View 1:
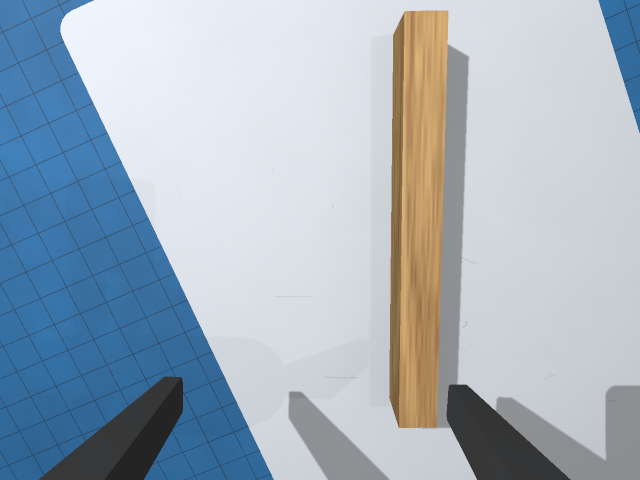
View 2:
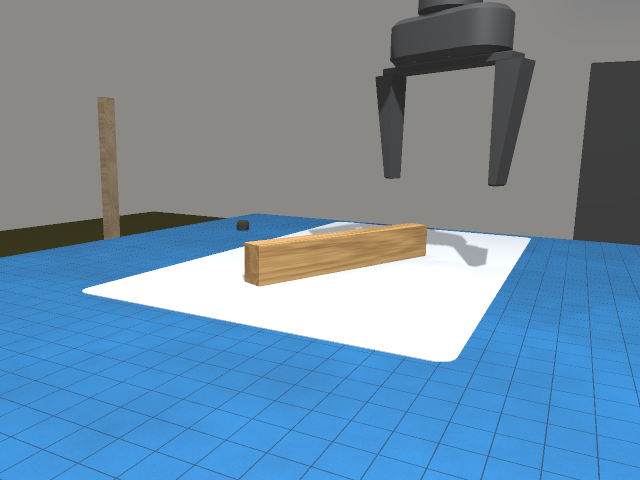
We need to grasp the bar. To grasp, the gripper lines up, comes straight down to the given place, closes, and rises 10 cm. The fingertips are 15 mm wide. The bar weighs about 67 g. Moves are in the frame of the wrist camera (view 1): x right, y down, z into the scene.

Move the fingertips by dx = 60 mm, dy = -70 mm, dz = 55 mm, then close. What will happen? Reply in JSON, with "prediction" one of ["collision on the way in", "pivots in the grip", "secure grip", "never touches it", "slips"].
{"prediction": "secure grip"}

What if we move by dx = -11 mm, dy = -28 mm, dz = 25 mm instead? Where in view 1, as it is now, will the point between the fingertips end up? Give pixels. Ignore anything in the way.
(291, 311)
